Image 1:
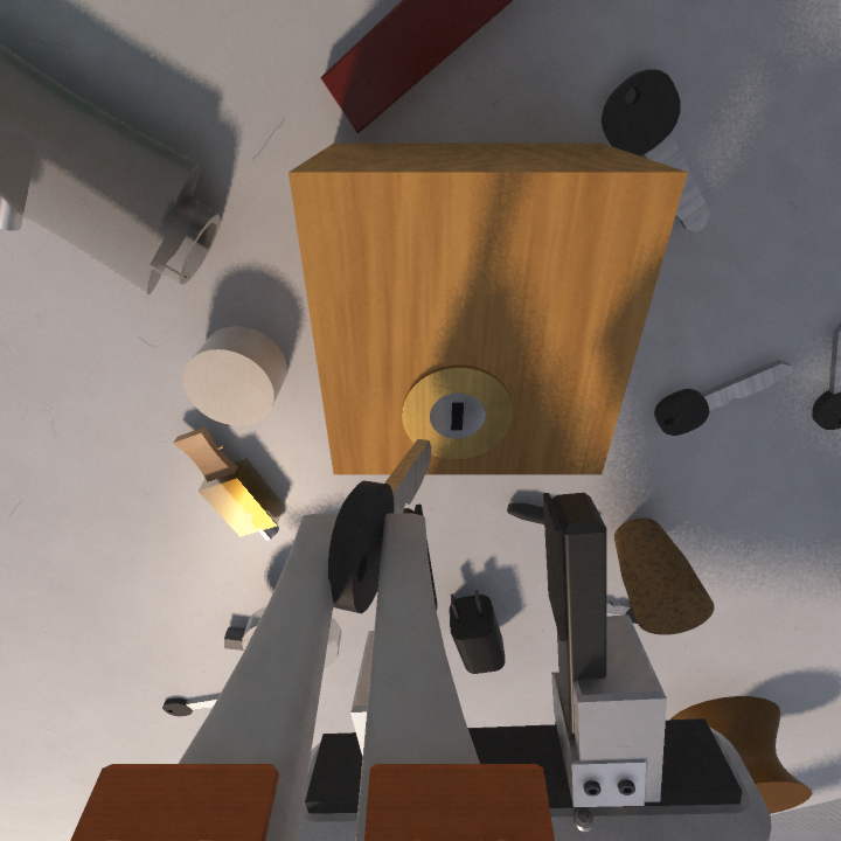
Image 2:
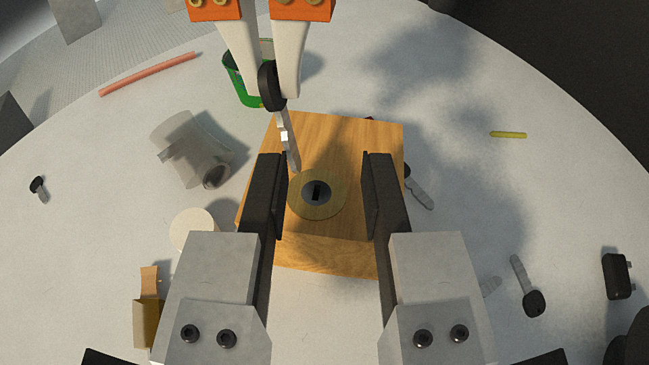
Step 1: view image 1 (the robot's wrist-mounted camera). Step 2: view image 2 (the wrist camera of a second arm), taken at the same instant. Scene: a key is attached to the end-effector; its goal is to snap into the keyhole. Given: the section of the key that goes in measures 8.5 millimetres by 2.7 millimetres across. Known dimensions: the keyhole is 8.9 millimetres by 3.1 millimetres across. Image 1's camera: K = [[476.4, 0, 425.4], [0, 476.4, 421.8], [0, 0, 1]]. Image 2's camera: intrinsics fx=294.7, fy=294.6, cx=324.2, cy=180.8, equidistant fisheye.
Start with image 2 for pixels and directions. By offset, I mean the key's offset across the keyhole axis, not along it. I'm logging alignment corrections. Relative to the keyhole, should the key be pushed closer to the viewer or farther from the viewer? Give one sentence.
It should be pushed closer to the viewer.
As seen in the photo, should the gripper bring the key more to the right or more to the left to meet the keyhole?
It should bring it more to the right.
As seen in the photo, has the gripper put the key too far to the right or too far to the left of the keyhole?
It has put it too far to the left.
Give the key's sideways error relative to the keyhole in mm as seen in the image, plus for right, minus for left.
-7.9 mm
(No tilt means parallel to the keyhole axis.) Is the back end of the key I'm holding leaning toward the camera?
No.
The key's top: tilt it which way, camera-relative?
Toward the camera.
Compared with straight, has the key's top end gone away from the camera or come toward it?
Away
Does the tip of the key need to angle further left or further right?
Further left
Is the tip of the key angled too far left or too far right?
Too far right
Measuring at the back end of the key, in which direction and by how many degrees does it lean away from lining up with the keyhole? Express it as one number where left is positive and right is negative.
+10°
